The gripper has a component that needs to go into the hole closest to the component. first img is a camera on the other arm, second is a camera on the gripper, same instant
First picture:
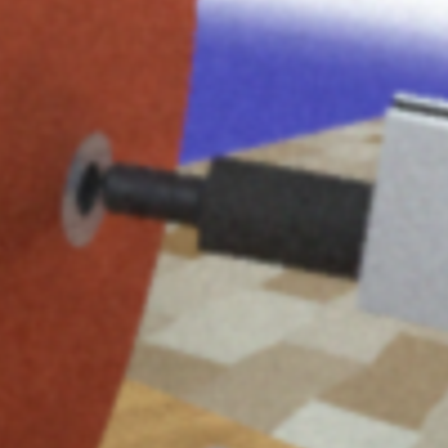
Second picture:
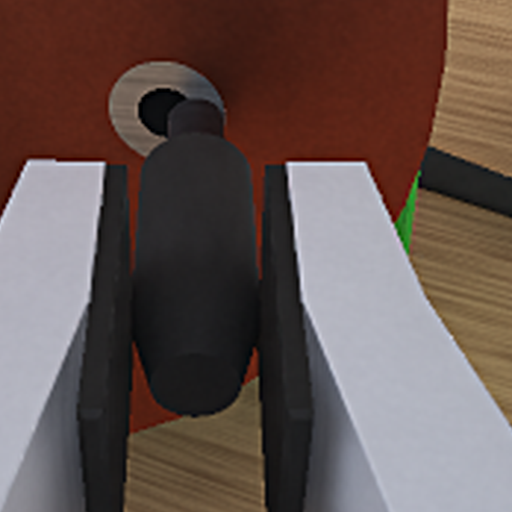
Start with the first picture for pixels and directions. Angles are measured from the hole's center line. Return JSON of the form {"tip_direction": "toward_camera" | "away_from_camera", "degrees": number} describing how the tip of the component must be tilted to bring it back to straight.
{"tip_direction": "away_from_camera", "degrees": 9}

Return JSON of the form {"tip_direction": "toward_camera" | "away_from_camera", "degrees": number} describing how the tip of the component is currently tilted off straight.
{"tip_direction": "toward_camera", "degrees": 9}
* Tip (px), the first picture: (104, 185)
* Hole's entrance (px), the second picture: (166, 113)
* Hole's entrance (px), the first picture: (88, 189)
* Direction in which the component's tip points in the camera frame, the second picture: [0.01, -0.44, 0.90]
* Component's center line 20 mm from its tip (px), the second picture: (195, 240)
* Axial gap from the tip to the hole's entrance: 0.05 cm
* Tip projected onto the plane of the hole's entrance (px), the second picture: (196, 115)
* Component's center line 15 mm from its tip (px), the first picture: (246, 210)

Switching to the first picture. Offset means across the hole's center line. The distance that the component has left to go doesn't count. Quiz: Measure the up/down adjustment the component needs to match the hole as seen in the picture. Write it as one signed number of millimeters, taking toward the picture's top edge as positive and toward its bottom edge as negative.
-0.7 mm

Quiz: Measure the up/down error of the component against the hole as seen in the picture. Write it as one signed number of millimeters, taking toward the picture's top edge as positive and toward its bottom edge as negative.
+0.7 mm
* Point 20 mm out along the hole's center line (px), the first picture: (274, 229)

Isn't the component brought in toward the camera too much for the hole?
No

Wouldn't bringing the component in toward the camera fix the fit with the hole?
Yes
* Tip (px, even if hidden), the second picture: (196, 117)

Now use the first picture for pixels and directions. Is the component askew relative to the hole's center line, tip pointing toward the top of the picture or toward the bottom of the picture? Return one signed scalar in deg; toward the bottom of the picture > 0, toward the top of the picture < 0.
+2

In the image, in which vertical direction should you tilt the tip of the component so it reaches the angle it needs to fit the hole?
Up
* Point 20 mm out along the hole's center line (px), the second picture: (123, 233)
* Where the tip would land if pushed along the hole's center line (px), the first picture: (100, 185)
